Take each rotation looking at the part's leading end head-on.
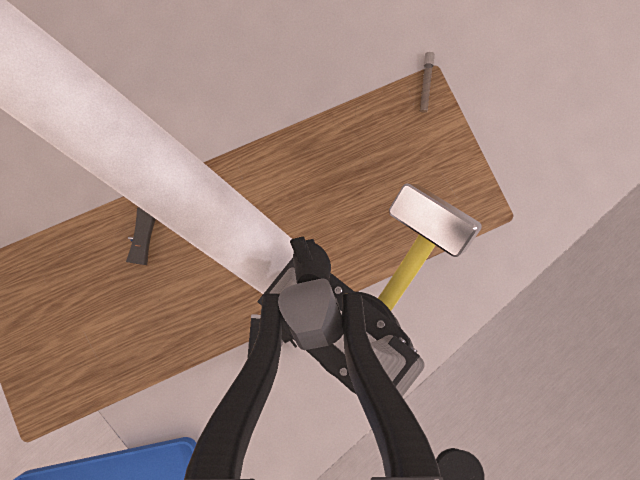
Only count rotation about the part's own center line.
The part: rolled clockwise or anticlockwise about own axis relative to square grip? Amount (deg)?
16° clockwise

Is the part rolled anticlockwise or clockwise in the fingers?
clockwise
